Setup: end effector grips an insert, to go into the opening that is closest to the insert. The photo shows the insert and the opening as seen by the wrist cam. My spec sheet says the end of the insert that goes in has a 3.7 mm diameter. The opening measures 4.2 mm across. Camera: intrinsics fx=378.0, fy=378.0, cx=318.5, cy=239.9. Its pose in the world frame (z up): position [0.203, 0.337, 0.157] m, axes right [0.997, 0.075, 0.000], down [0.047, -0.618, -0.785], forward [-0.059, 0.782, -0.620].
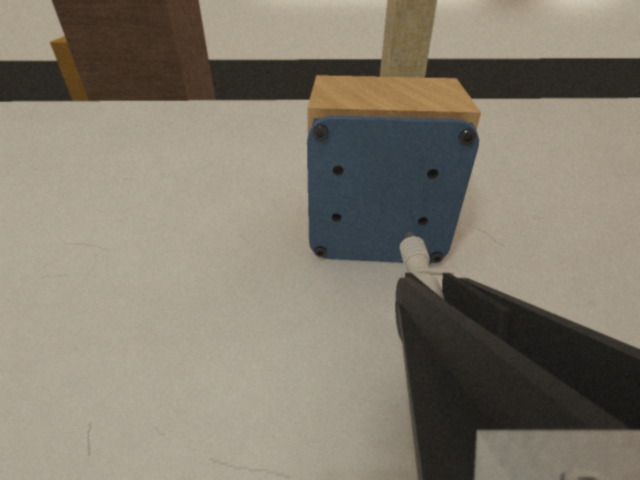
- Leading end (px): (408, 233)
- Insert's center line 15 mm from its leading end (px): (415, 256)
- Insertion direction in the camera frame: [0.08, -0.62, 0.78]
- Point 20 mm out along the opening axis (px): (430, 250)
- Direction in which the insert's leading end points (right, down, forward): [0.00, -0.62, 0.78]
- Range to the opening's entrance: 17.0 cm
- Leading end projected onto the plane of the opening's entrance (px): (406, 221)

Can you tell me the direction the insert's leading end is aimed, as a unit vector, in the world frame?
[-0.08, 1.00, 0.01]

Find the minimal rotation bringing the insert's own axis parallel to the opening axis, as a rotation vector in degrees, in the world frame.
[0, 0, -4]

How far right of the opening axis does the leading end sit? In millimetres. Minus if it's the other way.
-7.0

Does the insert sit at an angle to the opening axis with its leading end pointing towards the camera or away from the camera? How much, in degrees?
2 degrees towards
